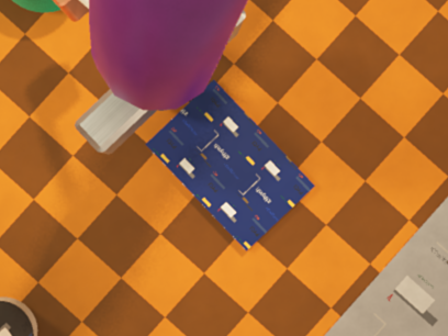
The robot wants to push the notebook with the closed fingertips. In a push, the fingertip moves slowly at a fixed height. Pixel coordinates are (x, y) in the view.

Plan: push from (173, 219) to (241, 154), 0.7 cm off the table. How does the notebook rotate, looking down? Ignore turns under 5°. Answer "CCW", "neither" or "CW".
neither
